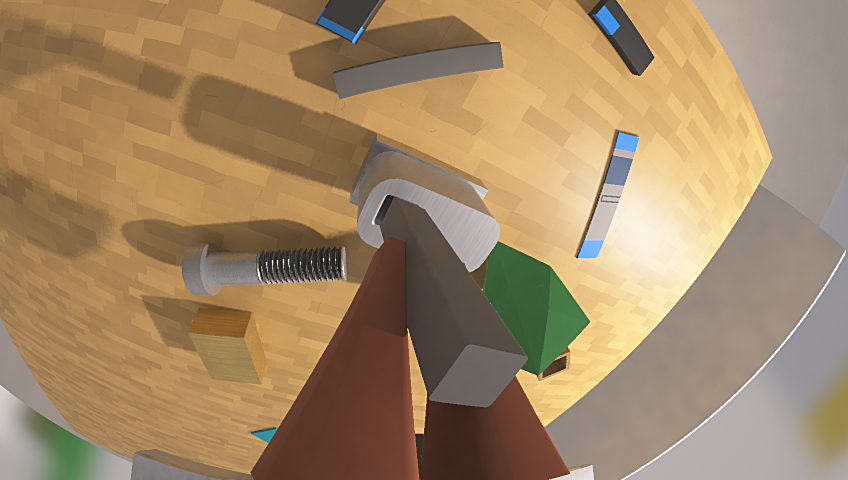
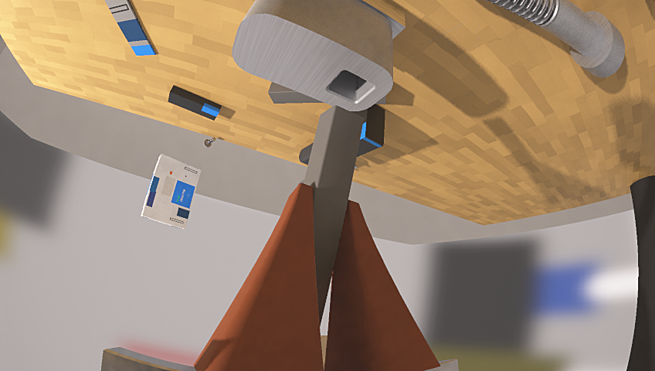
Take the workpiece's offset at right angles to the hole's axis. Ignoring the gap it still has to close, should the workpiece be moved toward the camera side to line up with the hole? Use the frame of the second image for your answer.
Yes
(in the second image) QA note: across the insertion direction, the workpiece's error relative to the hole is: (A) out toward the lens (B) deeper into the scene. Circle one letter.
B
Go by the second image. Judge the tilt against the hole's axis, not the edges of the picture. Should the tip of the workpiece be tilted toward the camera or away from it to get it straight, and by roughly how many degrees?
Away from the camera, 9°
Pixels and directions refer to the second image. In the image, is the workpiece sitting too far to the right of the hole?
No
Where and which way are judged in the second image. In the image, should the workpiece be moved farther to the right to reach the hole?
Yes
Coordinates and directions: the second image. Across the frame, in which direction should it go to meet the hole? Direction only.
right
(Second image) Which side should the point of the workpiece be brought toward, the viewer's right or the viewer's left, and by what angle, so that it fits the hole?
The viewer's left, 4°
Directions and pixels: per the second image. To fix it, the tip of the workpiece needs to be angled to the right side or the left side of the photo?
It needs to be angled to the left side.
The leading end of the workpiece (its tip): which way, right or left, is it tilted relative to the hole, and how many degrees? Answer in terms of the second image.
Right, 4°
